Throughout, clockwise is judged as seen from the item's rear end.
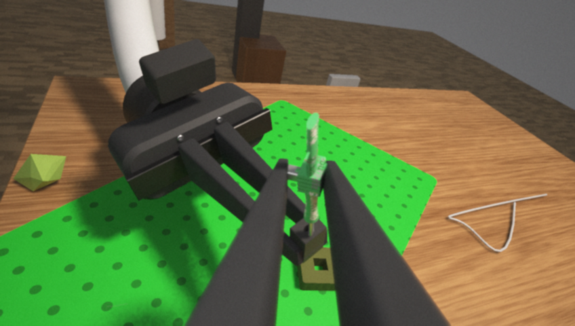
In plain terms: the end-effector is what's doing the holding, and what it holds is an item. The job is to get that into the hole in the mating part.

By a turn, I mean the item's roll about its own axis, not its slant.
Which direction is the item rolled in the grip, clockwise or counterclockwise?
clockwise
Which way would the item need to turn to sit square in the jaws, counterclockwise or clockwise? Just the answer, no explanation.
counterclockwise
